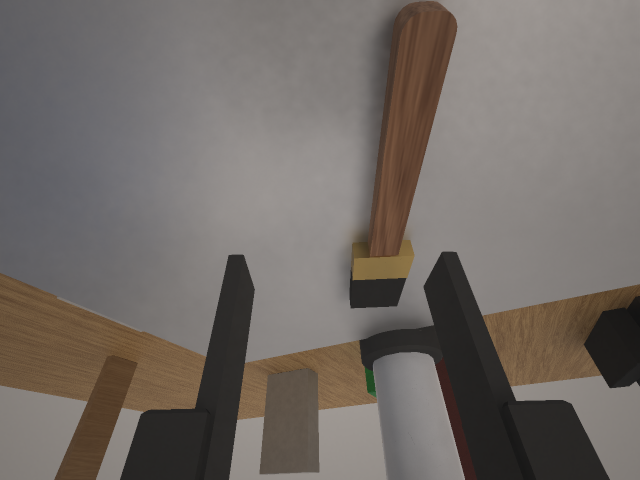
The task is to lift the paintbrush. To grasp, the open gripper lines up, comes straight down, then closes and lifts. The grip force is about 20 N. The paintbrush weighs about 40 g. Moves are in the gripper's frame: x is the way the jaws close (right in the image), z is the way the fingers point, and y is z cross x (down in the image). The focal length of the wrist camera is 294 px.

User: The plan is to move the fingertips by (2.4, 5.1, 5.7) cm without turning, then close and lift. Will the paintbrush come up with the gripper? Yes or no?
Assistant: Yes

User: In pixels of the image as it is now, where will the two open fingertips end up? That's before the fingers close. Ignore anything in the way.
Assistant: (313, 239) and (420, 238)

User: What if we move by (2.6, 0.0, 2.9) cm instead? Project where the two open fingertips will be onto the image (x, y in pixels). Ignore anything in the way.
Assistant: (319, 213) and (472, 212)

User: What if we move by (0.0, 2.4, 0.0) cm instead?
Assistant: (259, 301) and (414, 298)

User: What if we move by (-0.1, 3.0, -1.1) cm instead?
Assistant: (256, 330) and (414, 327)

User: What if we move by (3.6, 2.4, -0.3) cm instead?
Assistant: (342, 305) and (497, 303)

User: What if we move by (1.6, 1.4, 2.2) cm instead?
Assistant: (296, 246) and (443, 244)

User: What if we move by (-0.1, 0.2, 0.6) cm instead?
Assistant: (250, 260) and (422, 258)

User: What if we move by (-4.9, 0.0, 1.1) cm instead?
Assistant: (128, 249) and (301, 247)

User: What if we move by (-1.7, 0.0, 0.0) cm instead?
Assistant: (204, 271) and (386, 268)
